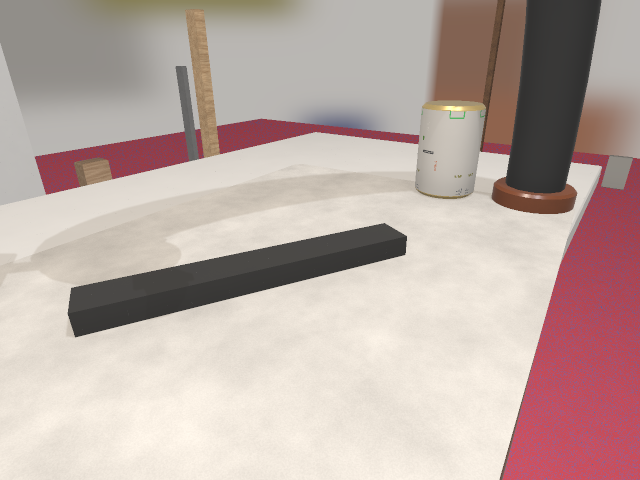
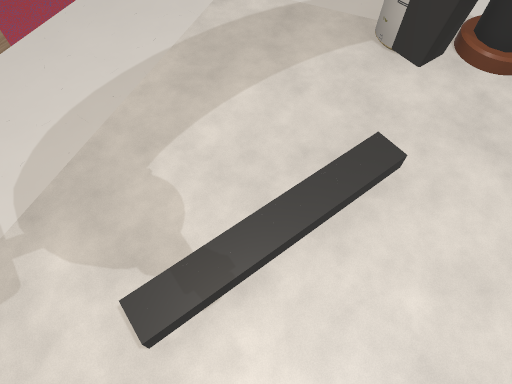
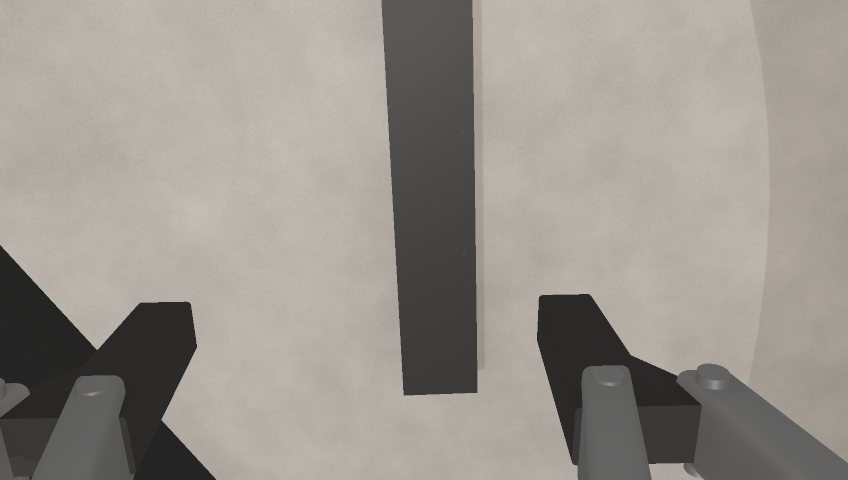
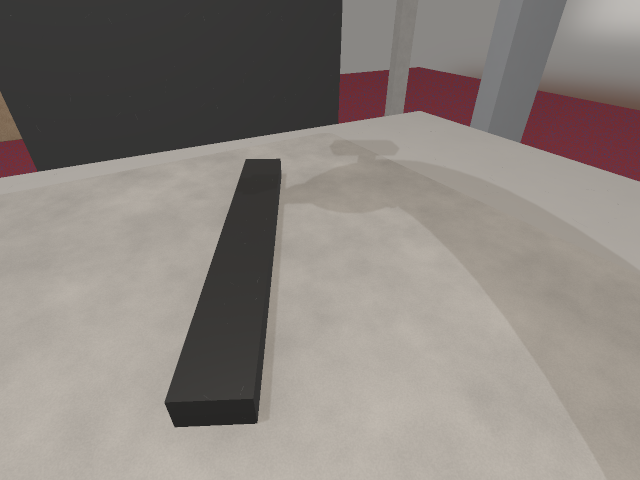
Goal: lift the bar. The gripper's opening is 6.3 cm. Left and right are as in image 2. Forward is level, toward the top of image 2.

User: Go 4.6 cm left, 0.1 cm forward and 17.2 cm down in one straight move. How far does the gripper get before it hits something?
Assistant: All the way
